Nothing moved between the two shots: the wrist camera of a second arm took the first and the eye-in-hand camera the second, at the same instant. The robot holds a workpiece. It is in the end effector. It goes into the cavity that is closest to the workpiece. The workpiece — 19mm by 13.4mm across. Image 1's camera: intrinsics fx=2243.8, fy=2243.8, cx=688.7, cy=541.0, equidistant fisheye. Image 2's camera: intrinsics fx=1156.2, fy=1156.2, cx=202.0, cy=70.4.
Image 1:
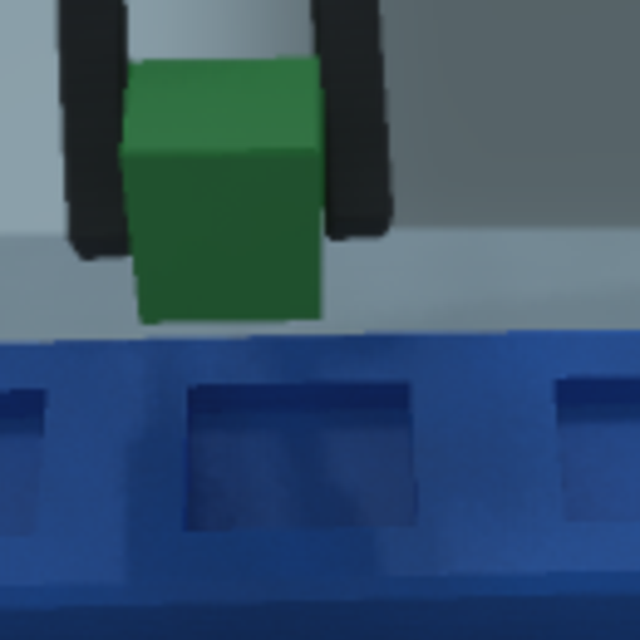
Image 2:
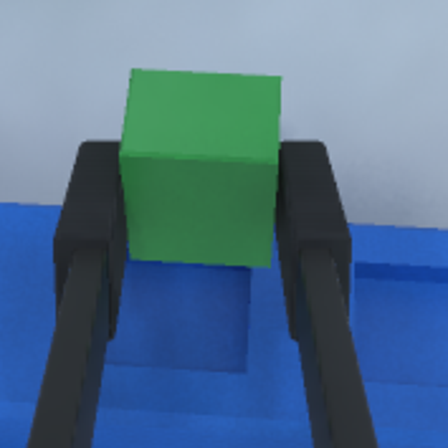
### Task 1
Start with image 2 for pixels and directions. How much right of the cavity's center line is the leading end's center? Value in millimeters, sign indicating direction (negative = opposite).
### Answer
+5.8
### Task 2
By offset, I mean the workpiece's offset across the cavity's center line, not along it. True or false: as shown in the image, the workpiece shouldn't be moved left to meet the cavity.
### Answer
False
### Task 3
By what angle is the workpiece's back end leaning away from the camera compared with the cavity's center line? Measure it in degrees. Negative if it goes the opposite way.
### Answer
0
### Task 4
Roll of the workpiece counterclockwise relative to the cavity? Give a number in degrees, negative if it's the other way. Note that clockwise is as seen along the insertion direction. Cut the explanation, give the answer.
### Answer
0
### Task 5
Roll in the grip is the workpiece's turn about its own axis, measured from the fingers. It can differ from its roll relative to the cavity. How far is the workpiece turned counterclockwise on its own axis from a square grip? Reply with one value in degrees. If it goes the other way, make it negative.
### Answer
-4
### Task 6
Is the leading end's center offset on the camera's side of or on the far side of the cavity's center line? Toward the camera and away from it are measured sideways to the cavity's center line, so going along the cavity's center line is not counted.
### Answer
camera's side
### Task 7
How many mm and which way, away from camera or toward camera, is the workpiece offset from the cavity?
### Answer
2.4 mm toward the camera.
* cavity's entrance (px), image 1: [299, 454]
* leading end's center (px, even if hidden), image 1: [233, 275]
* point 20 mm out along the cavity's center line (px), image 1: [293, 343]
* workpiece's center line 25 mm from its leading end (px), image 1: [222, 106]
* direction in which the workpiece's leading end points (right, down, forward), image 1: [-0.11, 0.56, 0.82]
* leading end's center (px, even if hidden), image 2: [203, 222]
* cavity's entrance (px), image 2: [167, 307]
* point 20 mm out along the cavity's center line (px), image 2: [163, 243]
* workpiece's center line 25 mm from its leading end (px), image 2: [202, 114]
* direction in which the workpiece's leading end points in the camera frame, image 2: [0.01, 0.63, 0.78]
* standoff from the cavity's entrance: 29.2 mm
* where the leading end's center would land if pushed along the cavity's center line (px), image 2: [204, 319]
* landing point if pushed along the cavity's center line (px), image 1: [246, 442]
